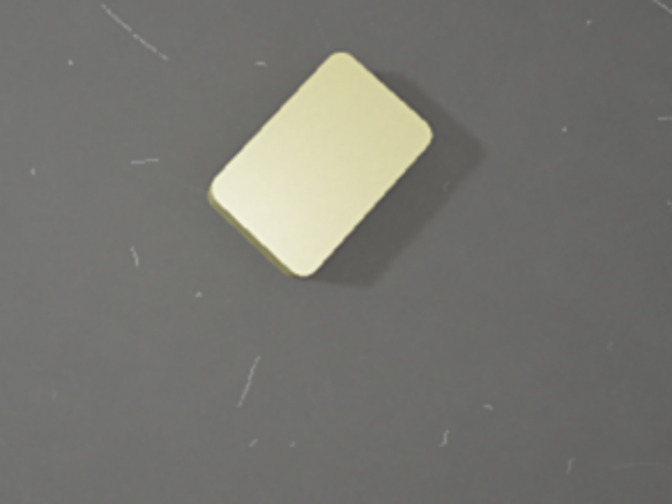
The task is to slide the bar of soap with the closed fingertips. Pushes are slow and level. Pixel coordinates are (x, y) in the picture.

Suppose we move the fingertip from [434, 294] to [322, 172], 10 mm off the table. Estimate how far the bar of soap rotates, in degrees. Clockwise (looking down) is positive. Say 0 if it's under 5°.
0
